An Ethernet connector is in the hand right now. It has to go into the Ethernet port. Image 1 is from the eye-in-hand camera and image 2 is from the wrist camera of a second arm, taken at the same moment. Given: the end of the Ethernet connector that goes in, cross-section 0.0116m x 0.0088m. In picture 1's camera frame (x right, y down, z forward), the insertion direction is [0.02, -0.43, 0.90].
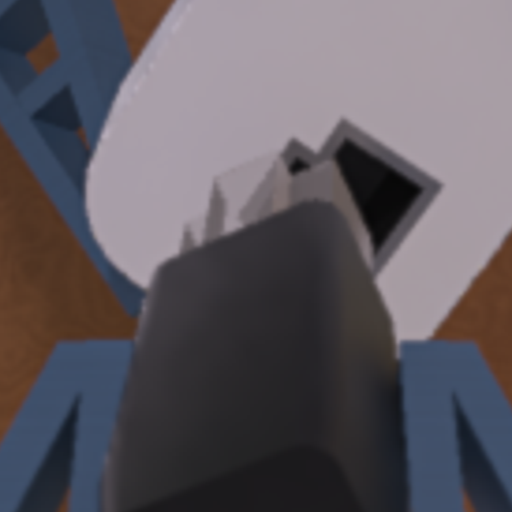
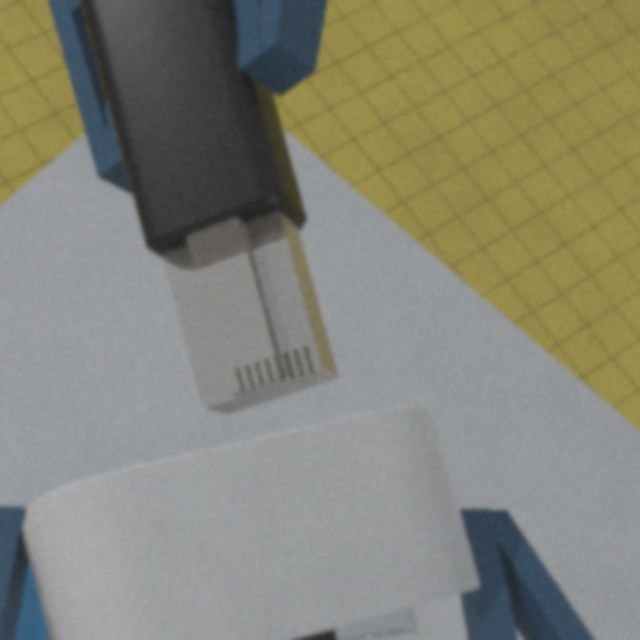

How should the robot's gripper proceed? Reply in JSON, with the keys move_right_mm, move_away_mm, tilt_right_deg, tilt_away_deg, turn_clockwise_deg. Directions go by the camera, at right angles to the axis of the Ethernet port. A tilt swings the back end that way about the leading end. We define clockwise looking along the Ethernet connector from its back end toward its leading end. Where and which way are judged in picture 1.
{"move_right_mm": 4.5, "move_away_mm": 1.6, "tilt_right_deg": 0, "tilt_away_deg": 0, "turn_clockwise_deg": -32}
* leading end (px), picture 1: (278, 229)
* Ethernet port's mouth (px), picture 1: (339, 227)
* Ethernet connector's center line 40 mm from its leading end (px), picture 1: (258, 476)
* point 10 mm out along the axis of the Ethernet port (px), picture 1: (339, 273)
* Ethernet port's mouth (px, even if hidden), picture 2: (265, 465)
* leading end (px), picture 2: (272, 393)
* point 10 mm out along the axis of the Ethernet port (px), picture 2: (238, 365)
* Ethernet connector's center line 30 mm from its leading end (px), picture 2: (188, 86)
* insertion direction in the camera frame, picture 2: [0.26, 0.96, -0.05]
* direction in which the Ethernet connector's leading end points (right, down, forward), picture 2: [0.26, 0.96, -0.05]
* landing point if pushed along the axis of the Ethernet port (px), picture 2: (288, 453)
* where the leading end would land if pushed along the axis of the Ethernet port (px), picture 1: (280, 204)
